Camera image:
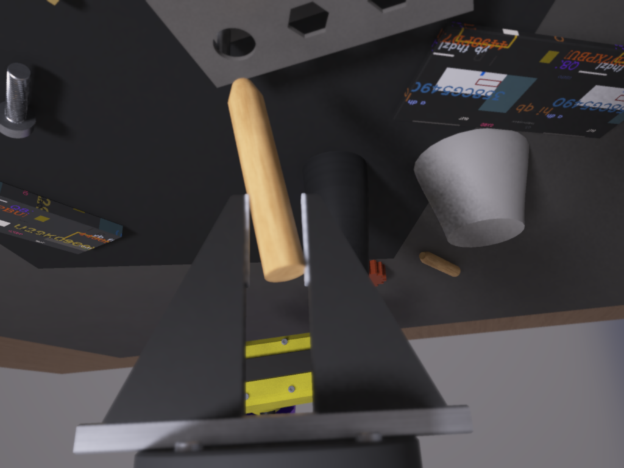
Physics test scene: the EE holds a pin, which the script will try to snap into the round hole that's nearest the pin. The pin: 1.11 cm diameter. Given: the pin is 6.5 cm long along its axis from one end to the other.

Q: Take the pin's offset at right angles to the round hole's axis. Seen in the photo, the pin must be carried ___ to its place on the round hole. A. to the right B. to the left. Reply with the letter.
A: B
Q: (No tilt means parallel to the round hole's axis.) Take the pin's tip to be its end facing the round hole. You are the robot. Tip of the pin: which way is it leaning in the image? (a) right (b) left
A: b
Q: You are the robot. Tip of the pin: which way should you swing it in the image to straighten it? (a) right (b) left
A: a
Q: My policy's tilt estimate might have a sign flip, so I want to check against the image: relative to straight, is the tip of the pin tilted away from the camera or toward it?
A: The tip is tilted away from the camera.
